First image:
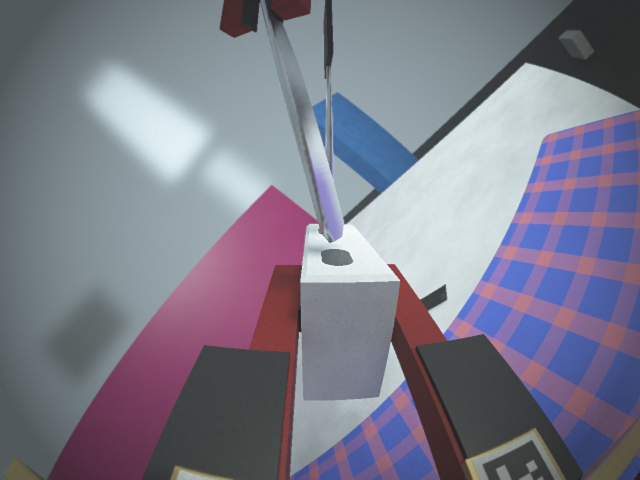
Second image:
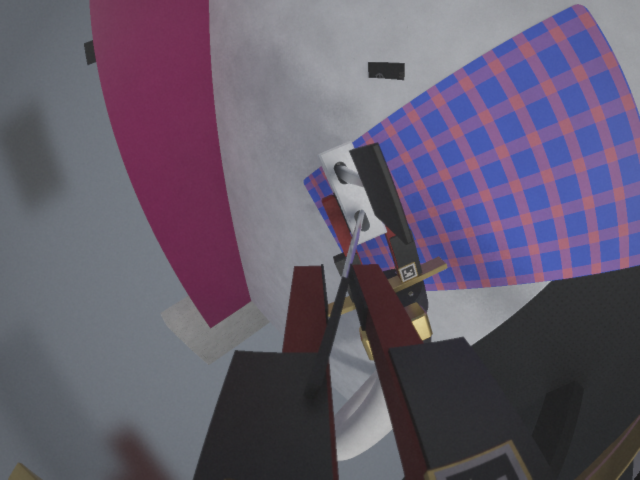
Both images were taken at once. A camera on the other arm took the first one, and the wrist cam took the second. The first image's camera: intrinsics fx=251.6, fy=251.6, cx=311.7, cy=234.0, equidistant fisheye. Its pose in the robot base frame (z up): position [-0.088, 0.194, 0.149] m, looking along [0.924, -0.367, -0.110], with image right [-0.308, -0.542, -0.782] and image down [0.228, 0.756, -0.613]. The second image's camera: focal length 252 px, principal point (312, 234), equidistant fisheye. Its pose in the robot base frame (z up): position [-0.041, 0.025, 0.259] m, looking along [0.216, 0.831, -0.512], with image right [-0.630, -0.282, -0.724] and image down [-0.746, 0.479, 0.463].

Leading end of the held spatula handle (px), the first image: (335, 239)
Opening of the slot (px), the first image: (336, 256)
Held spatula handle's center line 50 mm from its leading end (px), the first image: (296, 96)
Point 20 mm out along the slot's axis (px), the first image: (337, 192)
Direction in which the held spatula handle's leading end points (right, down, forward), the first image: [0.26, 0.95, 0.18]
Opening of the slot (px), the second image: (362, 221)
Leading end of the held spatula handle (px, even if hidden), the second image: (361, 215)
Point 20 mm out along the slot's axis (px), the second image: (367, 228)
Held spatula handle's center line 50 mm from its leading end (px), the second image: (354, 241)
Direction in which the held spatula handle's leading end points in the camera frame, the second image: [0.25, -0.35, 0.90]
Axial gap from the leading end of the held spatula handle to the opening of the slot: 4.3 mm
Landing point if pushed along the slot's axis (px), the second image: (359, 214)
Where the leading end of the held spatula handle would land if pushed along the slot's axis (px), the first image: (335, 251)
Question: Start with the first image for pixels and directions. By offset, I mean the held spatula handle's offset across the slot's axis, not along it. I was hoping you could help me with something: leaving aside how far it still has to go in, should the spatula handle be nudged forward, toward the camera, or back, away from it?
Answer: forward
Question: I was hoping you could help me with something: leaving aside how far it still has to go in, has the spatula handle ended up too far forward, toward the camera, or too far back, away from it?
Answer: back
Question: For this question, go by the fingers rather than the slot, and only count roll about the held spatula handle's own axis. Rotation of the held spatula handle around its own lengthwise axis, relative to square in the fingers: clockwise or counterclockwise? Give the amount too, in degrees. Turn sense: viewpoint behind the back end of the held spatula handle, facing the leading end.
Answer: Clockwise, 12°
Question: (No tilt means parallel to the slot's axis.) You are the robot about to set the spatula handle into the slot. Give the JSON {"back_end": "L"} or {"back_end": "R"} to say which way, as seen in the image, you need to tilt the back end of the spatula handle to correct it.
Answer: {"back_end": "R"}
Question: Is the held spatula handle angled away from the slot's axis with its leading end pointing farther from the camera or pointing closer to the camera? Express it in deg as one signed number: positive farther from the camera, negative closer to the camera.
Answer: 0
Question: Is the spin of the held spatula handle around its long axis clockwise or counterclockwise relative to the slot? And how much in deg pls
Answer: Clockwise, 36°
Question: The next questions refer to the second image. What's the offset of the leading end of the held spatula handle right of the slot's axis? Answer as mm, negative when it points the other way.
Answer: -2.0
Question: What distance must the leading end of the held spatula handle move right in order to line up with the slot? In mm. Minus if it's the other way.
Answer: 2.0
